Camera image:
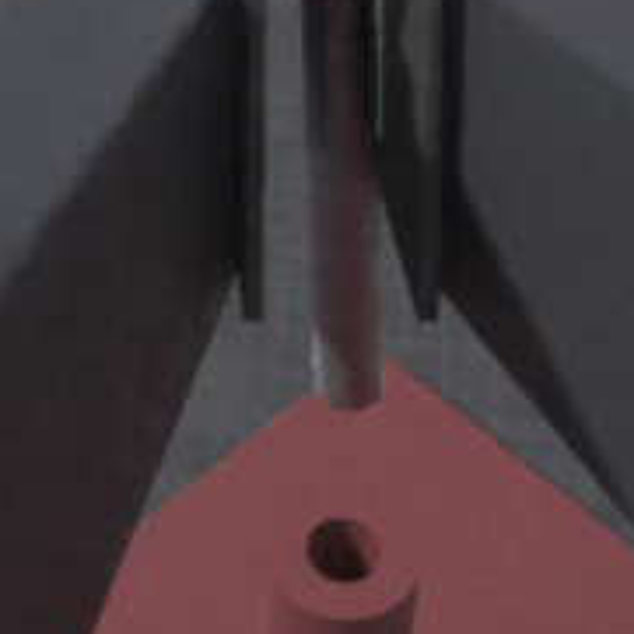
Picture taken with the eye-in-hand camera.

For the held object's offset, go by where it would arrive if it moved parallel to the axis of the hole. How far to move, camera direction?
6.5 mm toward the camera.

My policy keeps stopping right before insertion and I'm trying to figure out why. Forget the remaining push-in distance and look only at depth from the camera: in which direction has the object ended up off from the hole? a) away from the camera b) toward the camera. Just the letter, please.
a

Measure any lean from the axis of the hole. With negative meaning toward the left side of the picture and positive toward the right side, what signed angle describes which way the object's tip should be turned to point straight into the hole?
-4°

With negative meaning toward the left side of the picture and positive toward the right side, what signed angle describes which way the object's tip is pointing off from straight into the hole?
+4°

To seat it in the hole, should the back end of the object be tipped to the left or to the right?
right
